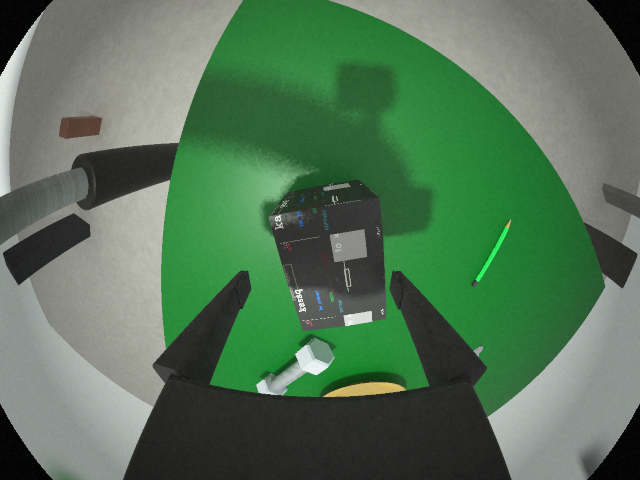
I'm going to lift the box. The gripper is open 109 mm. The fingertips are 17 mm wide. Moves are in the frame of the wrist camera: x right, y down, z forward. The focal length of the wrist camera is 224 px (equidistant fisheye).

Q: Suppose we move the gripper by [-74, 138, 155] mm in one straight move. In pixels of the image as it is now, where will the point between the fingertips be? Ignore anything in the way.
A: [273, 346]

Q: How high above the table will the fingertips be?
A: -3 mm

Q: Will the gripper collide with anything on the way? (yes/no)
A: yes

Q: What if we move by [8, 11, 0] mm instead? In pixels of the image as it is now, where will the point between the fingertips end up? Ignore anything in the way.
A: [331, 295]

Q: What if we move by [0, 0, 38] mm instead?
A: [320, 273]

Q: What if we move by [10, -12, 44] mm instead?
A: [331, 260]

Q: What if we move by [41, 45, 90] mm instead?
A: [354, 304]

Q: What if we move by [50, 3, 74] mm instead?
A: [366, 271]

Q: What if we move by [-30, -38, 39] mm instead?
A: [287, 232]

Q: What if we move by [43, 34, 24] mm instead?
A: [367, 312]

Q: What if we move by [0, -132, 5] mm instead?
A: [320, 121]
